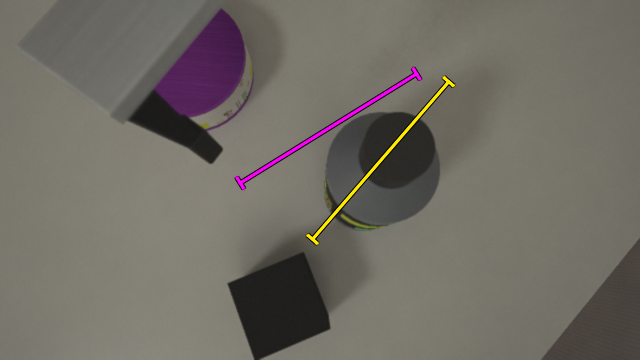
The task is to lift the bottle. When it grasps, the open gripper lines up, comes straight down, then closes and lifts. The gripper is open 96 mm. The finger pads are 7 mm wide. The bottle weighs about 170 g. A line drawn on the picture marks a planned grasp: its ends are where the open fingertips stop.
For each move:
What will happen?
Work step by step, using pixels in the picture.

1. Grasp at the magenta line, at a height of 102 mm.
Open fingertips: [240, 183] and [416, 73]
Way in: clear.
Between the pads: nothing. They close 7 mm to the side of it.
Answer: The fingers miss it, and close on air.
